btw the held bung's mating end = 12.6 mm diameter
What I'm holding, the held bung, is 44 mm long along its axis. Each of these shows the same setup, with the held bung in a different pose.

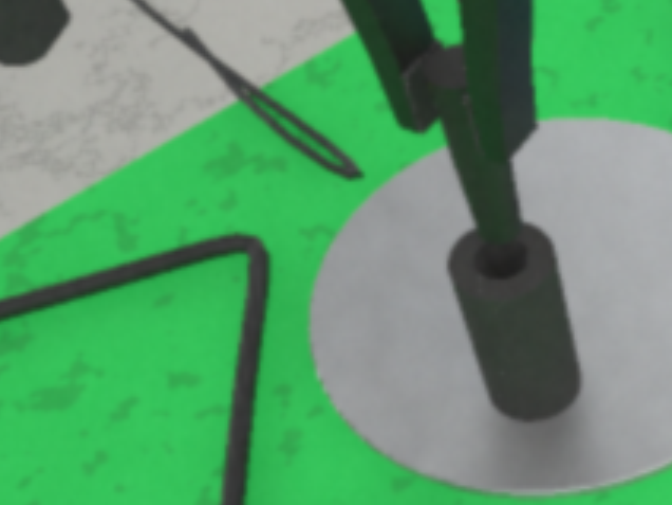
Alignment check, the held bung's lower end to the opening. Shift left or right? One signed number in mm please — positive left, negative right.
1.5

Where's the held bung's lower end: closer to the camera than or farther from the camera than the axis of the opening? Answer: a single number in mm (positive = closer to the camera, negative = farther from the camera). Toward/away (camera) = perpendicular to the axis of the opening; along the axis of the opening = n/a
-1.1

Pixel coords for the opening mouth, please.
(501, 258)

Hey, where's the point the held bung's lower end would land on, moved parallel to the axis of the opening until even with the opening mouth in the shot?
(507, 253)

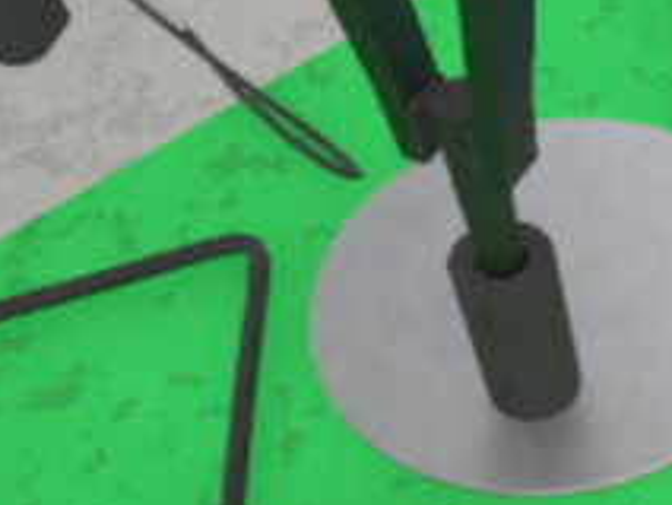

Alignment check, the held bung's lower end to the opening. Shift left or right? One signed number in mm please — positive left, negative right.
0.0

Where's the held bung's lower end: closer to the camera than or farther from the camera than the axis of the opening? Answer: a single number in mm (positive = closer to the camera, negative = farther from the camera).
0.0

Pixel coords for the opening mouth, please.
(501, 258)

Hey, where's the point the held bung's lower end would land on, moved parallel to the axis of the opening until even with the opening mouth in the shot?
(501, 258)

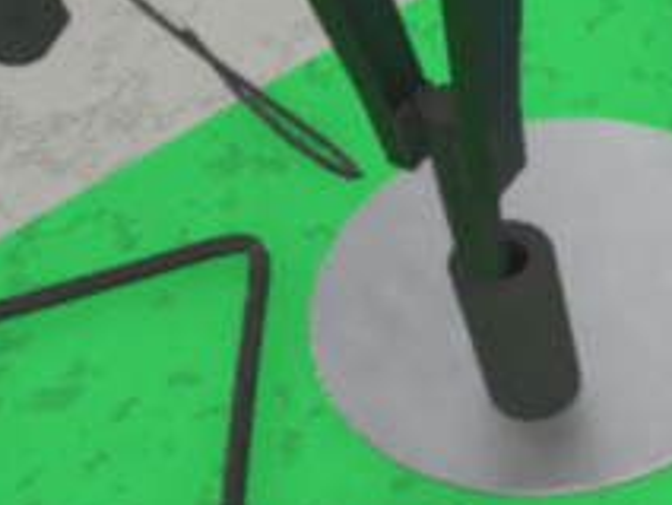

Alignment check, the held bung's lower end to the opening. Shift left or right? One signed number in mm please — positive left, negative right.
-4.2

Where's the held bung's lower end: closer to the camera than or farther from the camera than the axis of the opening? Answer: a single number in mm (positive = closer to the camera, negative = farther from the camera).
4.7

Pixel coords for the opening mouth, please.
(501, 258)

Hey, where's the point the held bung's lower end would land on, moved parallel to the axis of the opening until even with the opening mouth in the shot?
(487, 277)

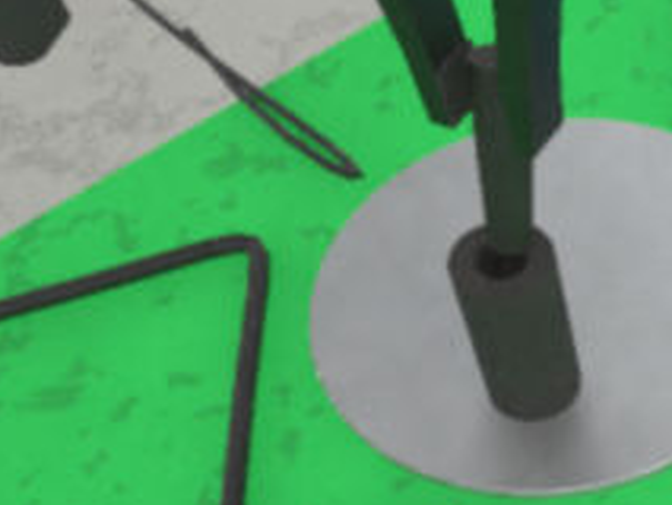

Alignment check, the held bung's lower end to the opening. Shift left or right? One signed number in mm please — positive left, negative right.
3.0

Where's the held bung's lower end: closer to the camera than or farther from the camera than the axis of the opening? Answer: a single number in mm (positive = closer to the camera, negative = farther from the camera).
-2.2

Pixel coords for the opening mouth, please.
(501, 258)

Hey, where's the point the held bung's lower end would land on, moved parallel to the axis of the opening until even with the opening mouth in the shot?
(512, 249)

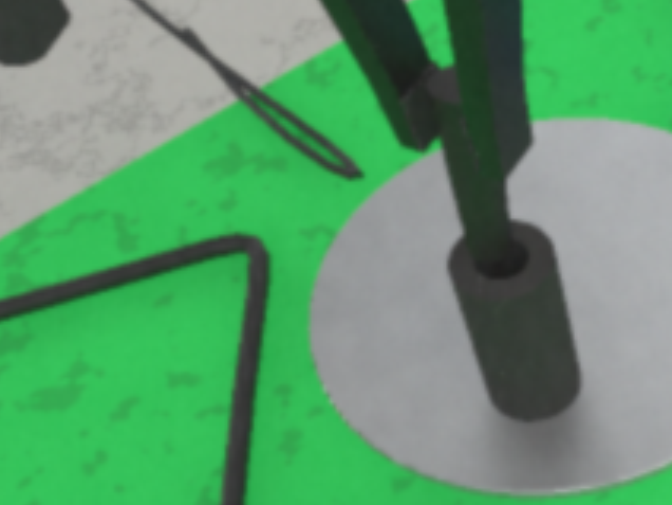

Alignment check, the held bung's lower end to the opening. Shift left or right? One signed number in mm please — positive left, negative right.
-1.8

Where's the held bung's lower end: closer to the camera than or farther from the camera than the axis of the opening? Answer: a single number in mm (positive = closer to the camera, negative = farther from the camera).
-4.0

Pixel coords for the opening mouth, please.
(501, 258)

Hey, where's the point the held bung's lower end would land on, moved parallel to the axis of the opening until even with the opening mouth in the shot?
(490, 248)

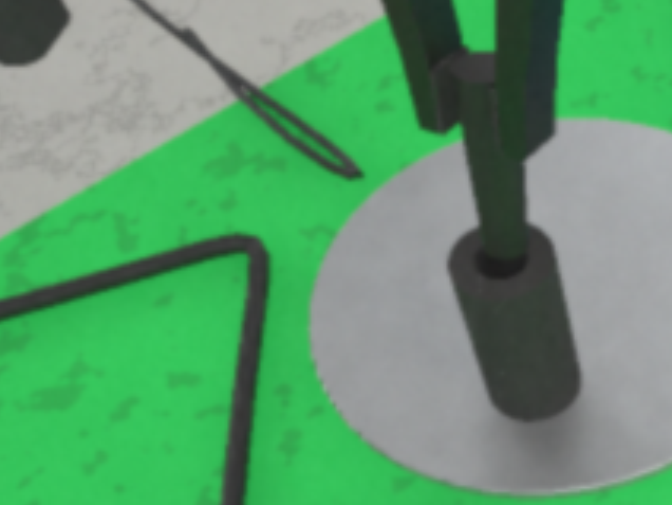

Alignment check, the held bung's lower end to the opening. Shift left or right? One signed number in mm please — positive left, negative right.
1.9

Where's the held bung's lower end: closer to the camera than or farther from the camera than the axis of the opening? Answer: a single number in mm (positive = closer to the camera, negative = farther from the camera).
-1.2

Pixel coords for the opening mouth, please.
(501, 258)

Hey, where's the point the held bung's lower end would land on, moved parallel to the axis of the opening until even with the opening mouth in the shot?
(508, 253)

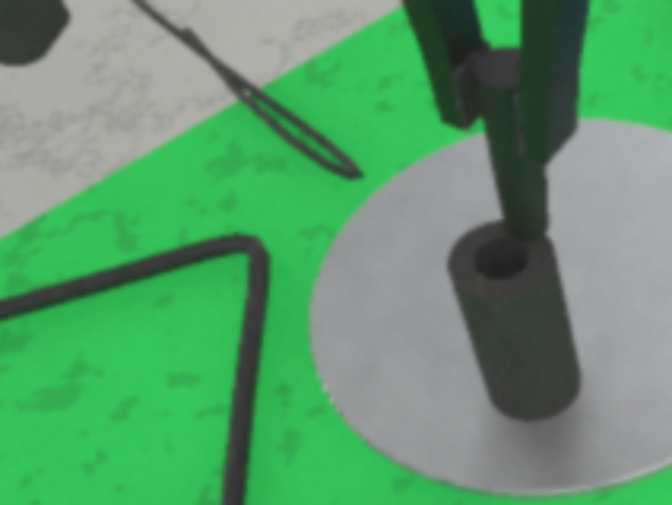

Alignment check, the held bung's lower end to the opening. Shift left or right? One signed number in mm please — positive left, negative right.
7.6

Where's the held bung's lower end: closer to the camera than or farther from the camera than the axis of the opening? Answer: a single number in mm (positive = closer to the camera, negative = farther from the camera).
-6.5

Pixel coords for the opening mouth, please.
(501, 258)

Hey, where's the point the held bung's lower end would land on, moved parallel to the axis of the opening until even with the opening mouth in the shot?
(528, 231)

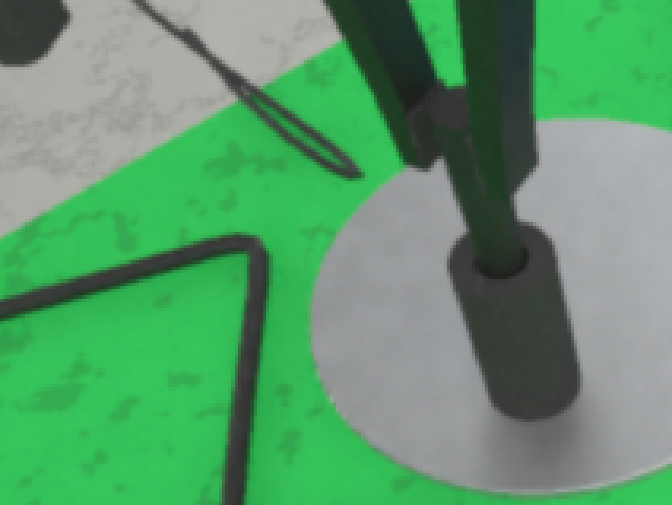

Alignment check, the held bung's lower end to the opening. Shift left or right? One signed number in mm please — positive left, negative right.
0.0

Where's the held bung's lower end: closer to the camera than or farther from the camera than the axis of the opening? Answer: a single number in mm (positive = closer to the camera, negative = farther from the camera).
0.0

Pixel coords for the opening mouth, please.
(501, 258)

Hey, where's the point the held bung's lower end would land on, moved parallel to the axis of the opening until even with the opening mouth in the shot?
(501, 258)
